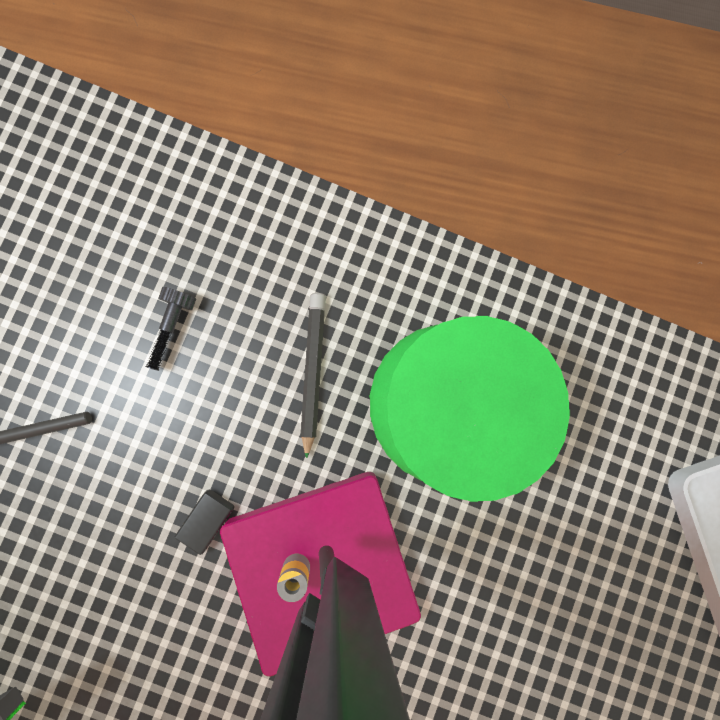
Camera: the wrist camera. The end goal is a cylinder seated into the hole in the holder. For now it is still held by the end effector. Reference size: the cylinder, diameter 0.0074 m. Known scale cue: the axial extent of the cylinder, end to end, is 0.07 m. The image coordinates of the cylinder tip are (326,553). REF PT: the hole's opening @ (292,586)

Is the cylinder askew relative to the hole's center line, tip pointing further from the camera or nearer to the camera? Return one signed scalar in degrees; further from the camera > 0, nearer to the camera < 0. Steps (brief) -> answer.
Tip at (326,553)
20 mm back along its center line: (327,565)
If it were straight, that would be at (325,569)
The difference has a component of 4.3 px nearer to the camera
At about 2.36 px/mm, that's 4.3 / 2.36 = 1.8 mm
Its back end leans asin(1.8 / 20) = 5° that way, so its tip points further from the camera
=> 5
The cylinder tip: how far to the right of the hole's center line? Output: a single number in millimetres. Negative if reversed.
13.8
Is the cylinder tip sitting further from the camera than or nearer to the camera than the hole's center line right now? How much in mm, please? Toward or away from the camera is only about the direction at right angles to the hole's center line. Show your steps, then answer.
Tip at (326,553), hole at (292,586)
Gap along the axis ≈ 6.9 mm
Pushed straight in, it lands at (326,548)
Its miss has a component of 42.9 px nearer to the camera
Scale that way ≈ 2.09 px/mm
Offset = 42.9 / 2.09 = 20.5 mm
=> nearer, 20.5 mm
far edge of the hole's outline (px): (290,594)
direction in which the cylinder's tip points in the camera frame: [-0.11, 0.15, 0.98]
